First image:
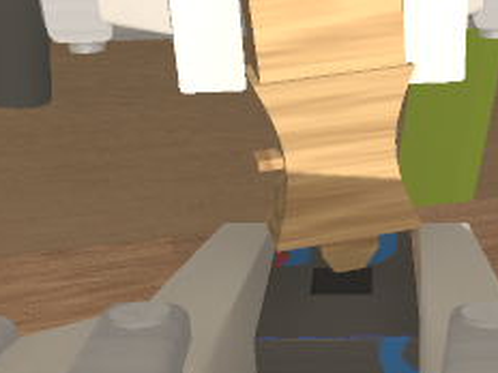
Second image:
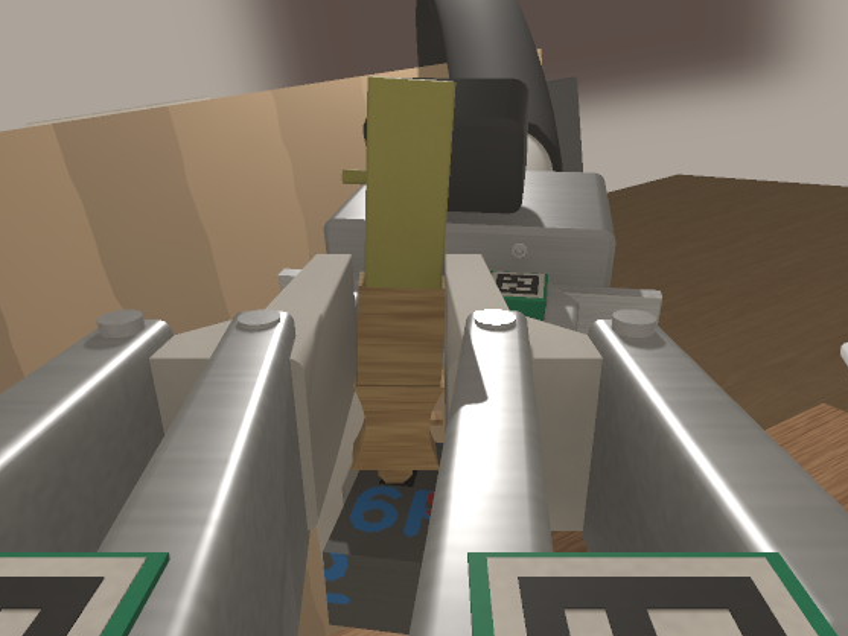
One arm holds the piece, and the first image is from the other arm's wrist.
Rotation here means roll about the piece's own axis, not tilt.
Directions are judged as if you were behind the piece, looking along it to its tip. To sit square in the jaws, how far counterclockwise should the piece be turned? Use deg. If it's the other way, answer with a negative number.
-5
